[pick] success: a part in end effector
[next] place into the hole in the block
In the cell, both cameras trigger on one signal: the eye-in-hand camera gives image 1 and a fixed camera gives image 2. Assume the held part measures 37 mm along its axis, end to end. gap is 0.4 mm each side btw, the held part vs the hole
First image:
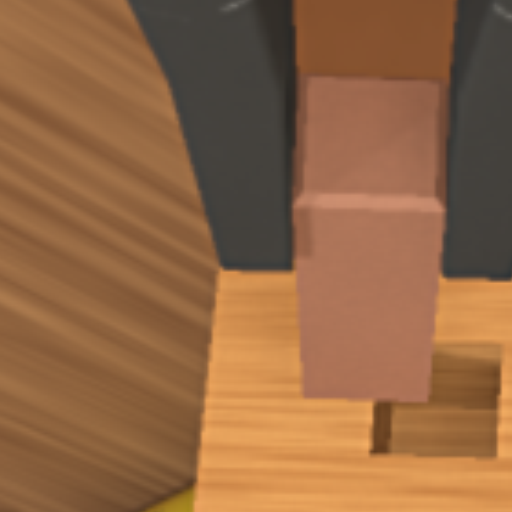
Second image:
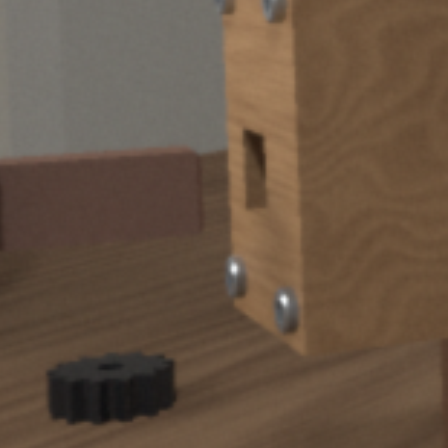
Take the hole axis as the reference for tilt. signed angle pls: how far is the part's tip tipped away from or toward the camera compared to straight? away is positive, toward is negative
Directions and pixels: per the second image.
-6°
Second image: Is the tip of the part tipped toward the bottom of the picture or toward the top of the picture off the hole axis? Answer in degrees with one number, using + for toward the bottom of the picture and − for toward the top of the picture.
1
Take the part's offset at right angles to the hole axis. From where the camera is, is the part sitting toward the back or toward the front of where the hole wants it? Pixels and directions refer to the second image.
front
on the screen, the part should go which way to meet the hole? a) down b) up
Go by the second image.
b
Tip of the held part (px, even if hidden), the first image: (367, 346)
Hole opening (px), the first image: (436, 398)
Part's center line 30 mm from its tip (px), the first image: (370, 183)
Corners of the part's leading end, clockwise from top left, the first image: (316, 296), (422, 300), (419, 397), (311, 393)
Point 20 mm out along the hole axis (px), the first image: (422, 304)
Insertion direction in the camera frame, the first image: [0.08, 0.30, 0.95]
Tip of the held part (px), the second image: (198, 188)
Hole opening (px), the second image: (255, 173)
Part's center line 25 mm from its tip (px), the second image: (17, 202)
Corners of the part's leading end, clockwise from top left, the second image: (192, 150), (201, 156), (204, 228), (195, 220)
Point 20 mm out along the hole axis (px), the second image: (119, 185)
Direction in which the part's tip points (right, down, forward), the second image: [0.95, -0.04, 0.31]
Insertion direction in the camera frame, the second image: [0.91, -0.05, 0.41]
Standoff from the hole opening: 9.9 mm
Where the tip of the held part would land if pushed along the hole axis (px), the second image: (265, 182)
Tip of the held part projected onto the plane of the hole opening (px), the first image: (377, 391)
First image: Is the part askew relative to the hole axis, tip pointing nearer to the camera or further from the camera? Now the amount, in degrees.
Further, 2°
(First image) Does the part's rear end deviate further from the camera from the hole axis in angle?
No
